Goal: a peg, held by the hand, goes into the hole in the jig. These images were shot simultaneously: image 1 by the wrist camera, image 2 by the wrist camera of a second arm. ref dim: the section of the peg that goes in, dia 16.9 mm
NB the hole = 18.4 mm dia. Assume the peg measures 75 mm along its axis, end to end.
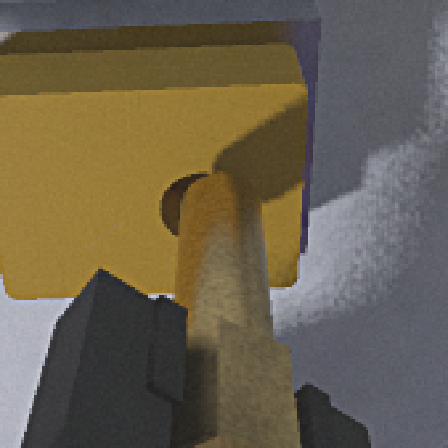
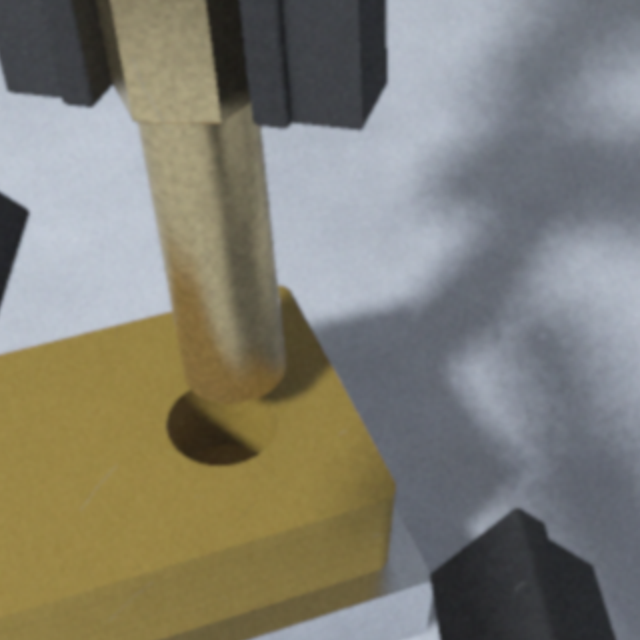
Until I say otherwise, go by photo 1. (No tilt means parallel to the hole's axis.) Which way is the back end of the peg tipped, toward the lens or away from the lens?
Toward the lens
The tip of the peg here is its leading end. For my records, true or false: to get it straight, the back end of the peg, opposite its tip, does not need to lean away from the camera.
False
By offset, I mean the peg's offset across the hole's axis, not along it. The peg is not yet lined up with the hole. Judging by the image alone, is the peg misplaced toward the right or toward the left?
Toward the right
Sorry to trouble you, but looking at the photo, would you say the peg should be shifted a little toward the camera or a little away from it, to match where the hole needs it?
away
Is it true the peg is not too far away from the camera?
Yes
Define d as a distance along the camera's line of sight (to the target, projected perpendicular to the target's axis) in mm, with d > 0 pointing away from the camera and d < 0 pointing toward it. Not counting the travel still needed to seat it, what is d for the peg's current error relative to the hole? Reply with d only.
-4
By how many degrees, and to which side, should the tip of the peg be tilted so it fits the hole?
2.3° to the left
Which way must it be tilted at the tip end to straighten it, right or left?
left
